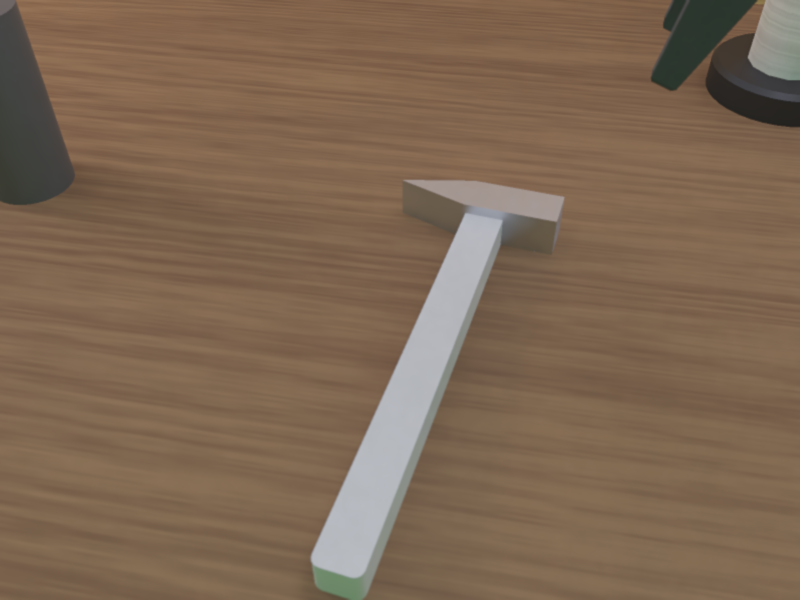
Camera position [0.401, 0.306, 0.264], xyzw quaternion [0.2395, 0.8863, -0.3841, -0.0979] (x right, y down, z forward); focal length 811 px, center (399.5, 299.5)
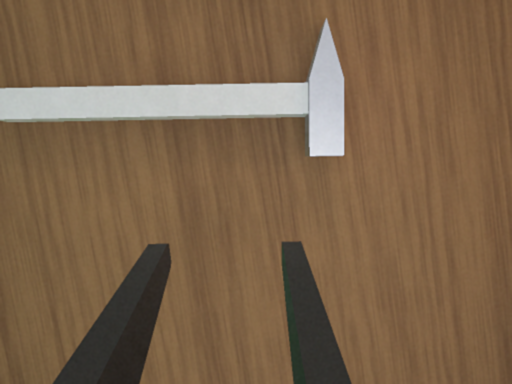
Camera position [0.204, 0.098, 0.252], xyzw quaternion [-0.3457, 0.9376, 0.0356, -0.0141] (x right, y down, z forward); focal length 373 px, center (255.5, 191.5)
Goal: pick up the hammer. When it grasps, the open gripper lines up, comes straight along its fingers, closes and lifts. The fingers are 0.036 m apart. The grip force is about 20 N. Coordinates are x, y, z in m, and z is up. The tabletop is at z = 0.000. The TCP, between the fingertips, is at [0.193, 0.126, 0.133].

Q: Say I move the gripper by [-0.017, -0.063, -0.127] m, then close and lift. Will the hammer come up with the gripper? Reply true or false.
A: true

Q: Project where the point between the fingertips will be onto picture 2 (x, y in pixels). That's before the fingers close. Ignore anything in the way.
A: [322, 151]

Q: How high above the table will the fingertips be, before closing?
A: 0.006 m
